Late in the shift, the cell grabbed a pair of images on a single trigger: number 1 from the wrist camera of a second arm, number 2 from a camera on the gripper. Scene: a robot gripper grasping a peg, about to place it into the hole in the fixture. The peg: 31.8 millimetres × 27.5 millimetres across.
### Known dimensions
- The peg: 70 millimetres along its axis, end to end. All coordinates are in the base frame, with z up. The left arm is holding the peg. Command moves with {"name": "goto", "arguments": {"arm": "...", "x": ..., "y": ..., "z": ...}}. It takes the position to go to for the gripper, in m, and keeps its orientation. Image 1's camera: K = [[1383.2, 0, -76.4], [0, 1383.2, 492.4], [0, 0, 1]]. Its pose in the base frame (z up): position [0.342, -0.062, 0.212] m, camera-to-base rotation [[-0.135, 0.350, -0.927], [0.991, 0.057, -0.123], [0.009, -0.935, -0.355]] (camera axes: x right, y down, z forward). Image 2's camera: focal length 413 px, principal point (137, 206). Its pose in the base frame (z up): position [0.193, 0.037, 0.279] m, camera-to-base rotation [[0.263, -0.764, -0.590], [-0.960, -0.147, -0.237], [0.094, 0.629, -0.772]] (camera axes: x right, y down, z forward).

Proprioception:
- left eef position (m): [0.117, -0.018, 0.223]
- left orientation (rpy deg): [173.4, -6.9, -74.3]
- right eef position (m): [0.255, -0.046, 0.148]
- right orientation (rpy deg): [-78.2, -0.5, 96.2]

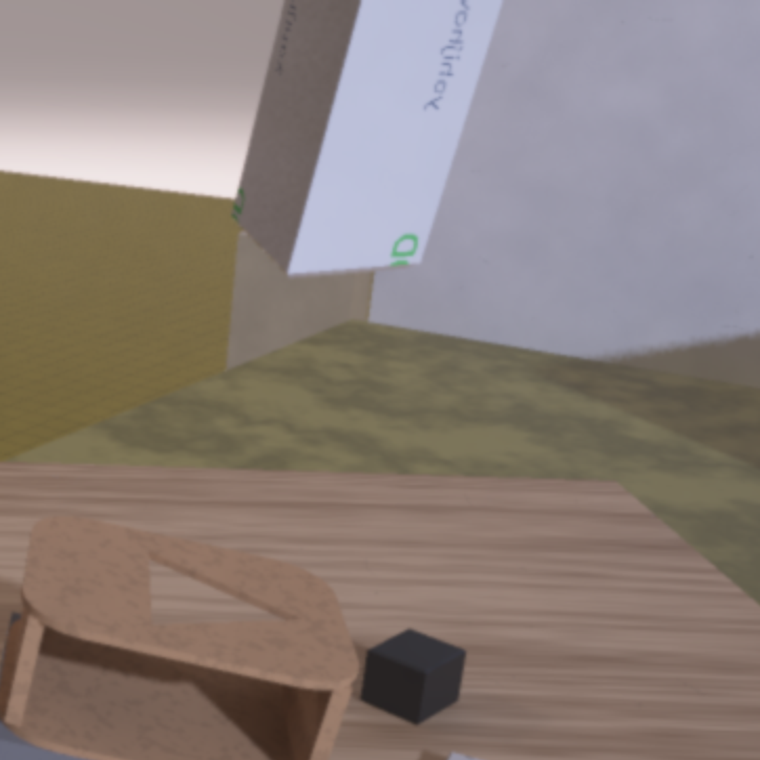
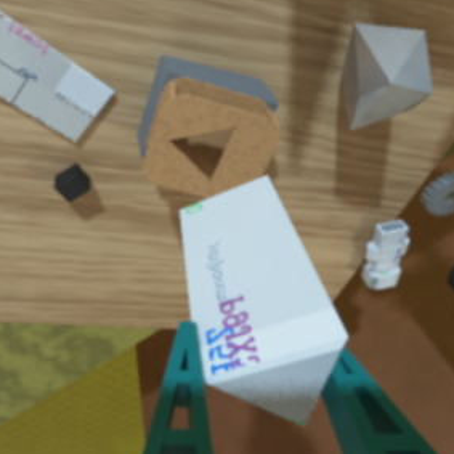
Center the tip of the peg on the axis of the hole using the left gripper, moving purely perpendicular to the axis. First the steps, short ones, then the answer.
Now at [0.117, -0.018, 0.223]
Move by [-0.014, 0.000, 0.000]
x: 0.117 - 0.014 = 0.103
y: -0.018 + 0.000 = -0.018
z: 0.223 + 0.000 = 0.223
Final answer: {"name": "goto", "arguments": {"arm": "left", "x": 0.103, "y": -0.018, "z": 0.223}}
